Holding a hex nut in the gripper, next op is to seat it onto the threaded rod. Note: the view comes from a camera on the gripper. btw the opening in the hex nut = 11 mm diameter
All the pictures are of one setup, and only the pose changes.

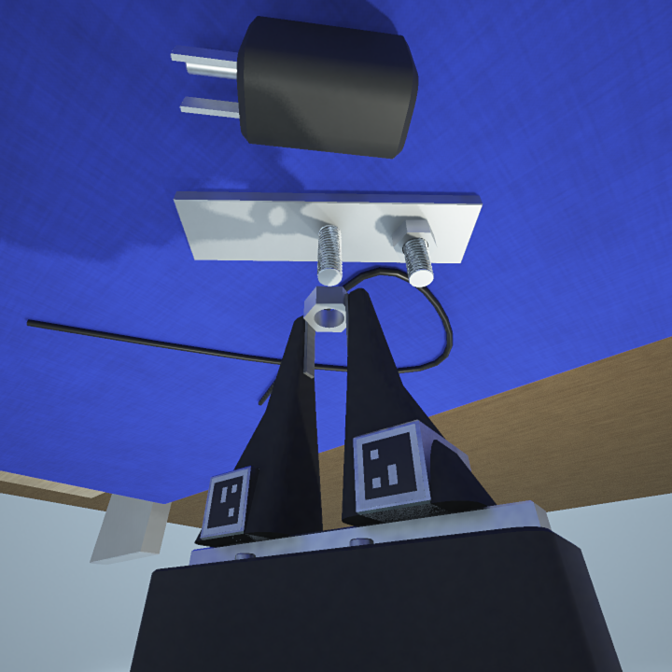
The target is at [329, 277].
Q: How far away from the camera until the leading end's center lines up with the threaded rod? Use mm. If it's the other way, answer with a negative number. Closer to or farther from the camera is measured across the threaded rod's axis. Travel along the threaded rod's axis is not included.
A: 0
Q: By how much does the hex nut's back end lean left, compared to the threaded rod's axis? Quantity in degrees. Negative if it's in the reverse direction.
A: 0.0
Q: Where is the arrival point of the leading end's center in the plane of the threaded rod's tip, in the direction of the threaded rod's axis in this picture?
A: [329, 277]

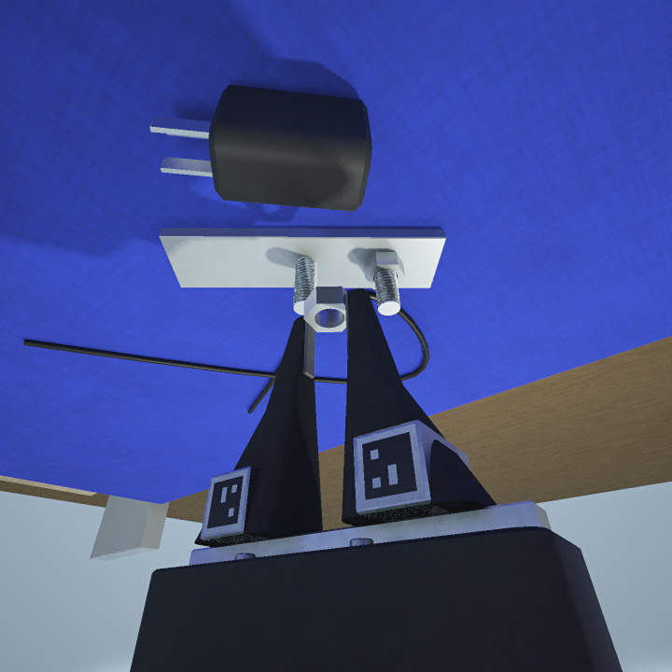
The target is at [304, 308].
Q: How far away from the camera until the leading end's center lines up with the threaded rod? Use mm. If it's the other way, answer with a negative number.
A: 17
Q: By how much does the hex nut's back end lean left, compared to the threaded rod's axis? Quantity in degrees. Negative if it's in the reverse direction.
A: -1.7
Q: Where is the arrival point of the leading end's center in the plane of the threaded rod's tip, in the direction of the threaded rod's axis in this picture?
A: [328, 280]

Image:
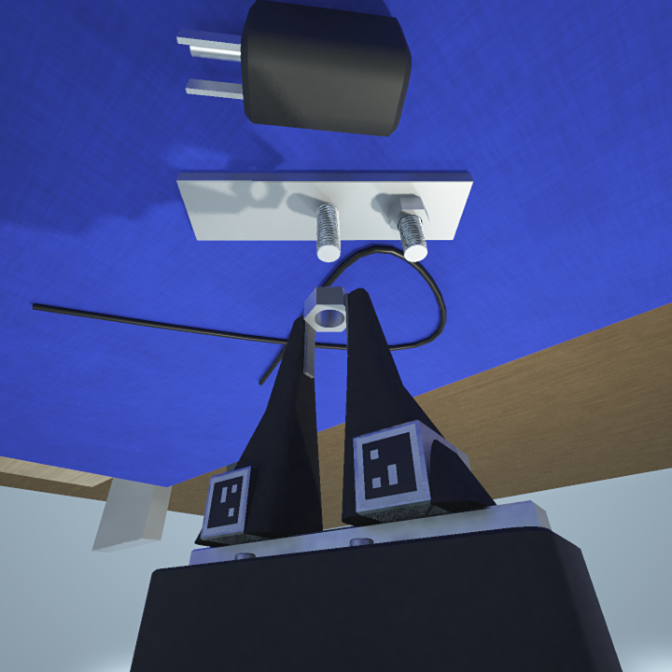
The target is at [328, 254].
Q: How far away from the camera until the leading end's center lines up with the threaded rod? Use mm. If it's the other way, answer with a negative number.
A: 0
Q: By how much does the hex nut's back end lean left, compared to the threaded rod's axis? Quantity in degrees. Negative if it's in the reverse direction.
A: -0.1
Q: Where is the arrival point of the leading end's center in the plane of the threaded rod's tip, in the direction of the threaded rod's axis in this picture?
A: [328, 253]

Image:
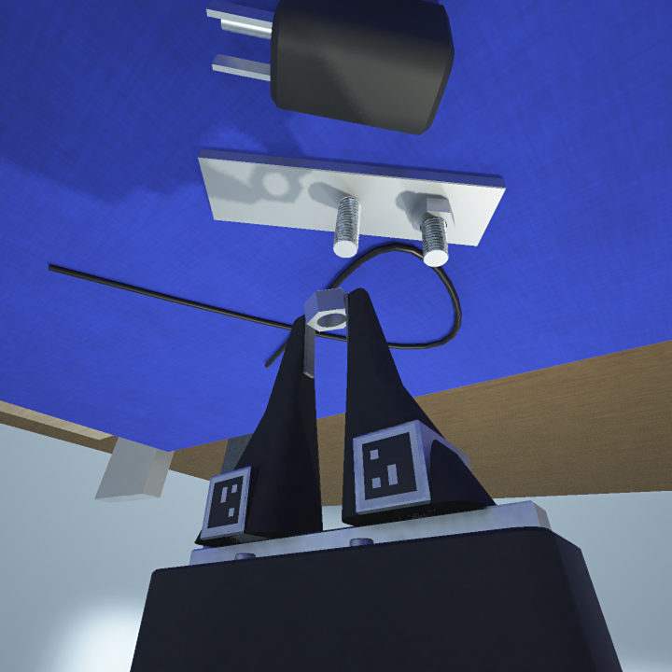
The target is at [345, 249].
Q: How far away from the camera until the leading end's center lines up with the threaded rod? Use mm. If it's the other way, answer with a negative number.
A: -3
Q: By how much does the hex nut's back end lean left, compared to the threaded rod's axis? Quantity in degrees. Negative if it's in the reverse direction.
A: -14.8
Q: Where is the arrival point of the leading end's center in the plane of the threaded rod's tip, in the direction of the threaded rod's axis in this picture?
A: [333, 254]

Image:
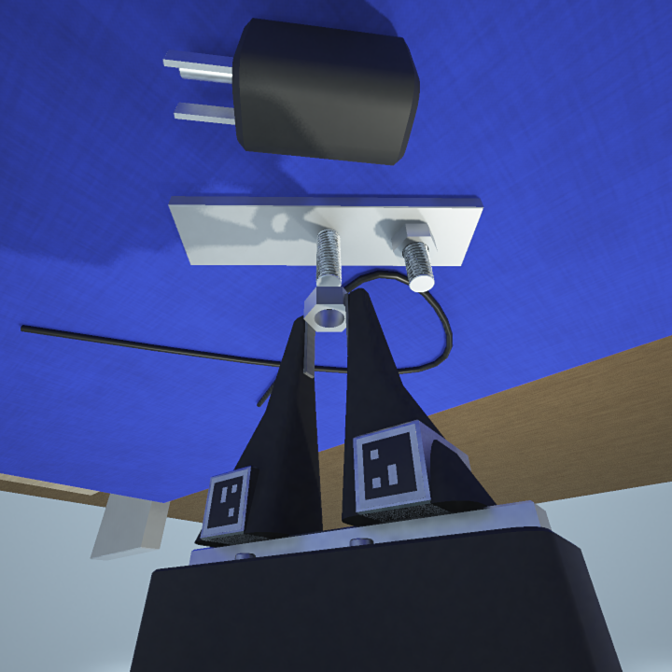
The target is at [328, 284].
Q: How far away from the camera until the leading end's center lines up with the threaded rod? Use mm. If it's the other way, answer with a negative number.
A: 0
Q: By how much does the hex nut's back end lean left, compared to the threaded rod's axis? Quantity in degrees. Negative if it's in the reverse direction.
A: 0.0
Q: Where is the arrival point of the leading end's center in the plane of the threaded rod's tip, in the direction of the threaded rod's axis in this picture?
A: [329, 284]

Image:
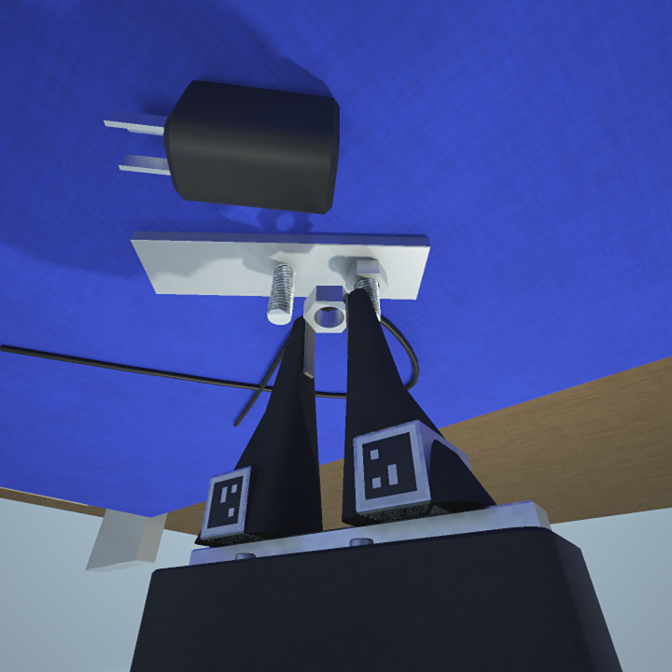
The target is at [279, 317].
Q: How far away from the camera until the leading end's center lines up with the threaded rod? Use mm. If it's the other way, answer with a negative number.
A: 14
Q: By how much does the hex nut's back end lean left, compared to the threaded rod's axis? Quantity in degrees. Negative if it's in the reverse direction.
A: -0.9
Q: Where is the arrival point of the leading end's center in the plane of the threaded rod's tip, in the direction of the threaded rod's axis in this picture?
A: [329, 297]

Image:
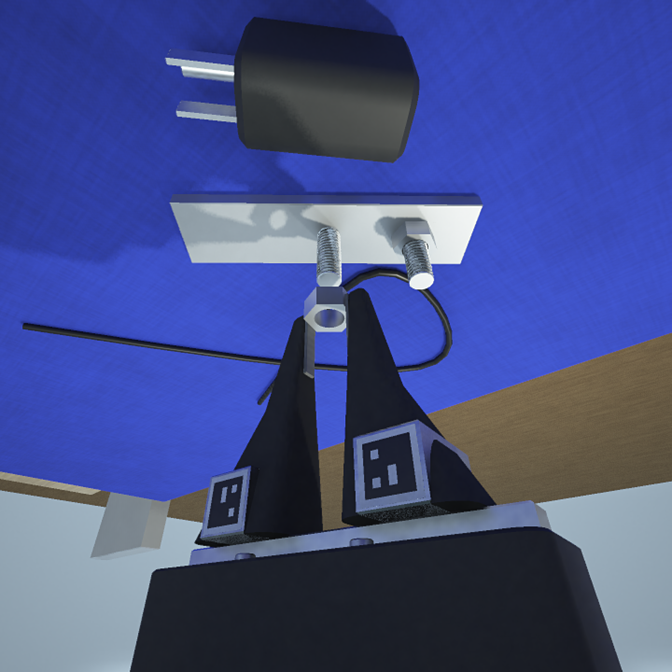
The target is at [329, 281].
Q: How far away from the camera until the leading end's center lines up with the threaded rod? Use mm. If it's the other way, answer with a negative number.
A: 0
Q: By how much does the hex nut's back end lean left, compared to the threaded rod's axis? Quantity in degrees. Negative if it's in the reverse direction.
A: 0.0
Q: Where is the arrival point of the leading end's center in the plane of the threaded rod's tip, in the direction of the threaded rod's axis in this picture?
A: [329, 281]
